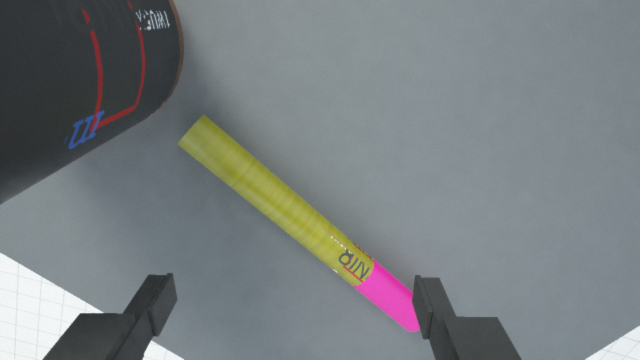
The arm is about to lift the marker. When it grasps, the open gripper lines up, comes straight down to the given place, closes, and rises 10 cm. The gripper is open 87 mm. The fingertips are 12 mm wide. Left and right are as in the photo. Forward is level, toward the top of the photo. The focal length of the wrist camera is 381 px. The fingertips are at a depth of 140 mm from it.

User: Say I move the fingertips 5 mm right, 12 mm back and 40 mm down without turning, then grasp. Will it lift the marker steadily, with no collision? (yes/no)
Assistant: yes

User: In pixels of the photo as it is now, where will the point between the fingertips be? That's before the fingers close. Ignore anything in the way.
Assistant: [311, 251]

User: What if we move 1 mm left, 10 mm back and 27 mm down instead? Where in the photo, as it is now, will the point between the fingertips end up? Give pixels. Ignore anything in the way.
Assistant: [297, 265]

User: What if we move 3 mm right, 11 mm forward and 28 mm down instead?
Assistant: [305, 223]

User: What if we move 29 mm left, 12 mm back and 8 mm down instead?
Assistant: [224, 298]

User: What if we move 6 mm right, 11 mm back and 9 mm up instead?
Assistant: [310, 327]

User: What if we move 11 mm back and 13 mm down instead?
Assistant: [297, 286]

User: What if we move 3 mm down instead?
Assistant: [294, 282]
